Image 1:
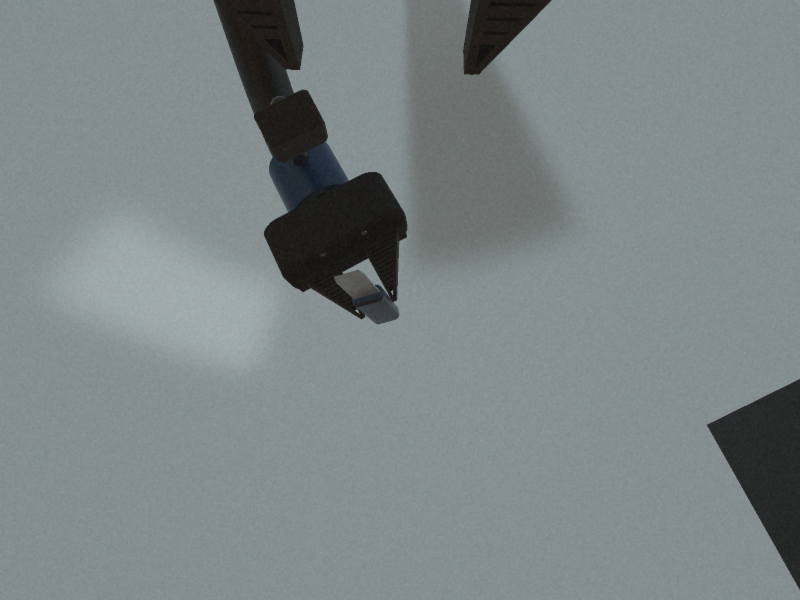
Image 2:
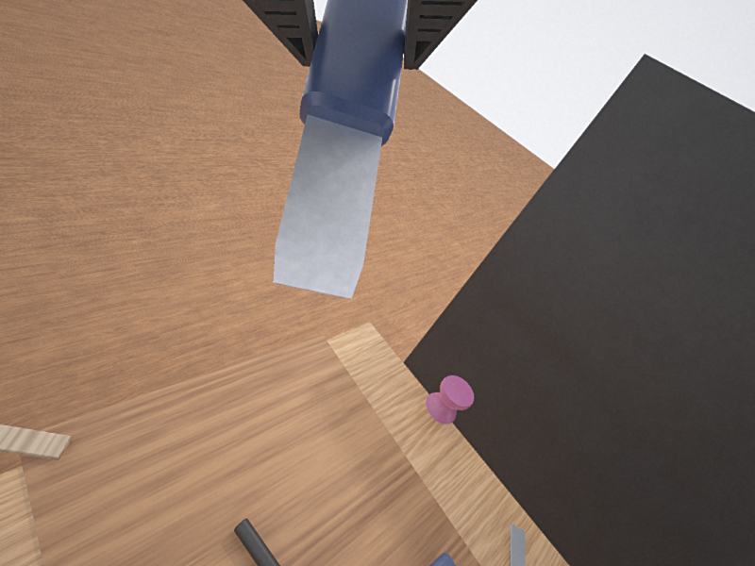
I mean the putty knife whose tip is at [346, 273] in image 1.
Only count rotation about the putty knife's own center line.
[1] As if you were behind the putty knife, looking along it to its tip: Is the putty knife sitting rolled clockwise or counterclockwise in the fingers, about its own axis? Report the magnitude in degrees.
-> 16 deg counterclockwise

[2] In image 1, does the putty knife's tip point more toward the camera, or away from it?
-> Toward

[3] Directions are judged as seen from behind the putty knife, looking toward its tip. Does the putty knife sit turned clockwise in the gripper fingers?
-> No
